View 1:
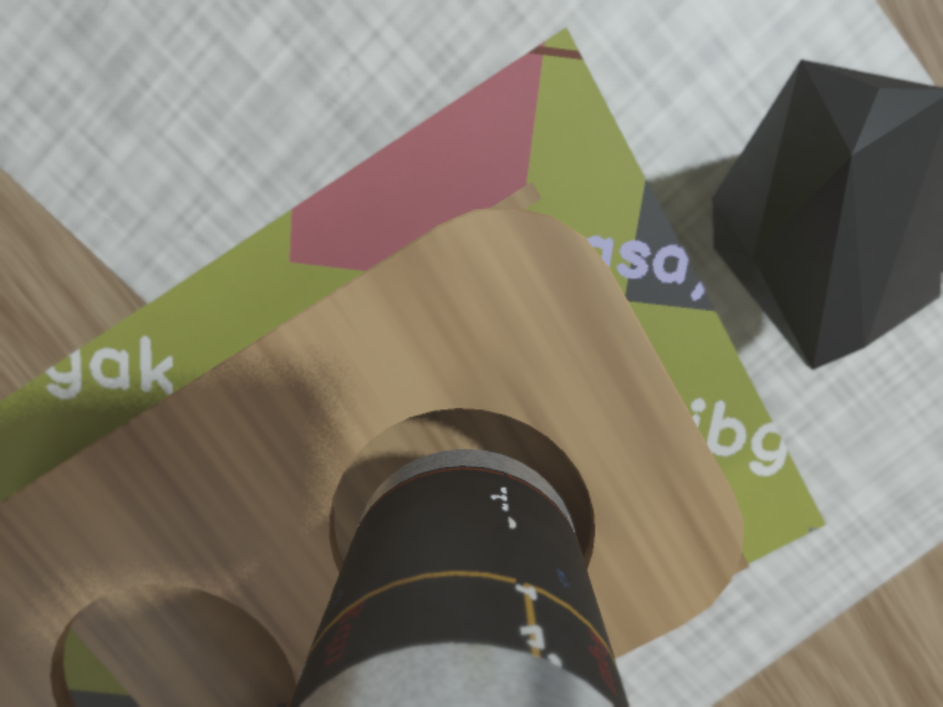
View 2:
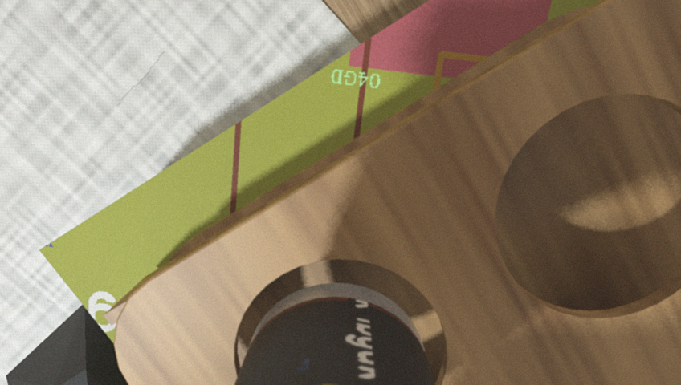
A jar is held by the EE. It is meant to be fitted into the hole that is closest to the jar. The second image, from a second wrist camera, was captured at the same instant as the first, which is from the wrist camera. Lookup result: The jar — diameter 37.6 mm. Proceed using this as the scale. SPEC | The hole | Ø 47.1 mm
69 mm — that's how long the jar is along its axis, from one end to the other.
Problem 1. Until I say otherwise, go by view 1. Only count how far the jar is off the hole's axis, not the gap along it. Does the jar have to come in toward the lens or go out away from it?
in
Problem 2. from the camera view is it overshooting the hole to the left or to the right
to the right
